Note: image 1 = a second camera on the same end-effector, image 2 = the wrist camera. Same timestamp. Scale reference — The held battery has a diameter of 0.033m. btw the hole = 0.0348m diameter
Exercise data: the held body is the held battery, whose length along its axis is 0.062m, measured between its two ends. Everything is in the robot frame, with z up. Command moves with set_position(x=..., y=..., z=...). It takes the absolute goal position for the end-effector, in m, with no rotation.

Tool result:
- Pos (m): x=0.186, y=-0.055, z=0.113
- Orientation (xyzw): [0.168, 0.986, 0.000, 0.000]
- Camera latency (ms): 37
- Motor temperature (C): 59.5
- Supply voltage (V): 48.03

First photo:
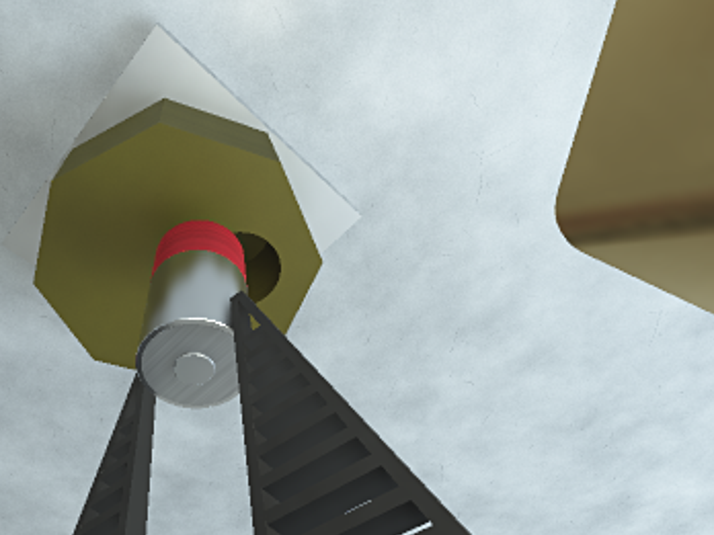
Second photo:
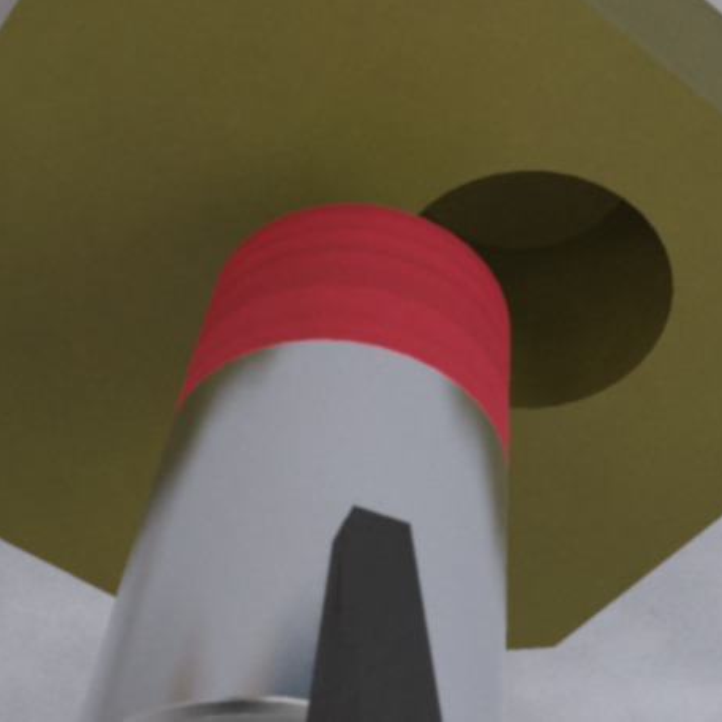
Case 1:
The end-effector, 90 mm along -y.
set_position(x=0.186, y=-0.145, z=0.113)
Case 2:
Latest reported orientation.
[0.168, 0.986, 0.000, 0.000]
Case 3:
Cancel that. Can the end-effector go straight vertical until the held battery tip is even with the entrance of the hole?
set_position(x=0.186, y=-0.055, z=0.101)
